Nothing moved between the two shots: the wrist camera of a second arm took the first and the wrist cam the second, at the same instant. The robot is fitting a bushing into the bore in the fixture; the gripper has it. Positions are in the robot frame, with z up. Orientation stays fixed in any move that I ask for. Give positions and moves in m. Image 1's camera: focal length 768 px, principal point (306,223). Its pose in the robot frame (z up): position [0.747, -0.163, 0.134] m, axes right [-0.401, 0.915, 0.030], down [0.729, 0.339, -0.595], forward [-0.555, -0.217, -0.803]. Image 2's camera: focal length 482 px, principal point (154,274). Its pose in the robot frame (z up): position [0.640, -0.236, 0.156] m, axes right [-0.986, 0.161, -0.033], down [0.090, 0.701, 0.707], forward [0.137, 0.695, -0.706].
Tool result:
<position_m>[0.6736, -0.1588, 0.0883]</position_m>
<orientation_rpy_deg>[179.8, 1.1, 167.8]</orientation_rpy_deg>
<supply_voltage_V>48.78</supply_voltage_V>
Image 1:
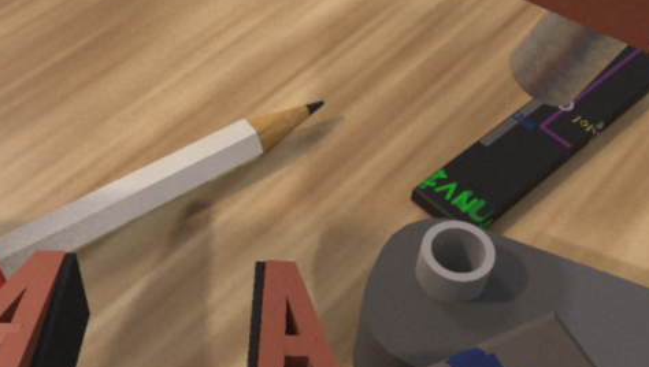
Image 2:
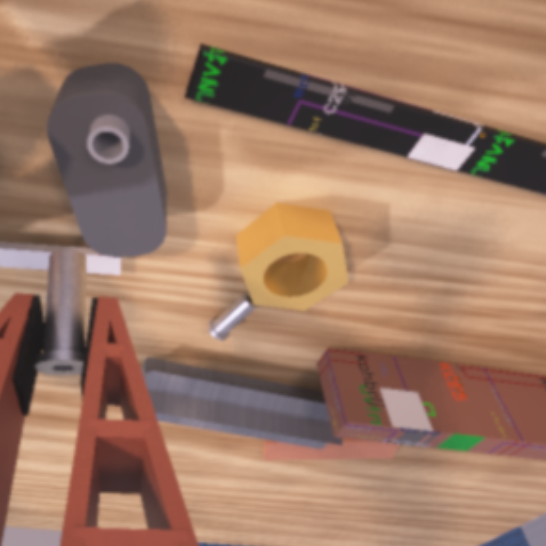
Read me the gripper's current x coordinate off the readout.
0.6736
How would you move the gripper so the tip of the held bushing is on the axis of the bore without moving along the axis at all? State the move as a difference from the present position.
[-0.0057, -0.0030, 0.0000]
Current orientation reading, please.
[179.8, 1.1, 167.8]
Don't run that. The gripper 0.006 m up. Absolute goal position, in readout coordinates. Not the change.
[0.6736, -0.1588, 0.0943]
